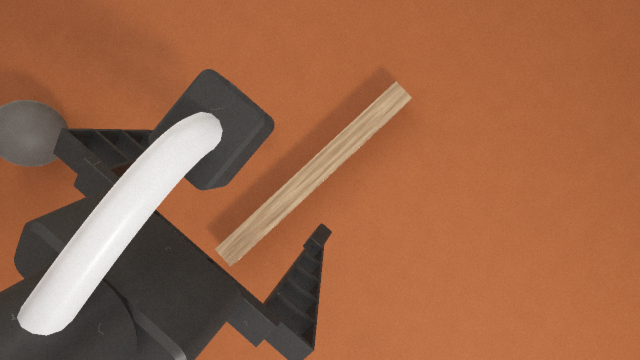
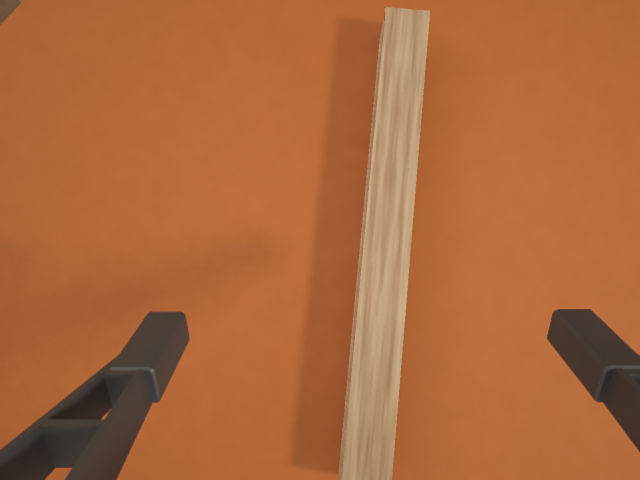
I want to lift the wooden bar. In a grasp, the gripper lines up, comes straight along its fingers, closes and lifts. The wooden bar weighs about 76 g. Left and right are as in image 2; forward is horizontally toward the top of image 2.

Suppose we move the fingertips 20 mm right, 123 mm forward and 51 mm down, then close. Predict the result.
The fingers miss it, and close on air.

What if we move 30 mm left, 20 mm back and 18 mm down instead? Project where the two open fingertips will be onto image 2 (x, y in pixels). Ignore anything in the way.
(111, 386) and (424, 386)
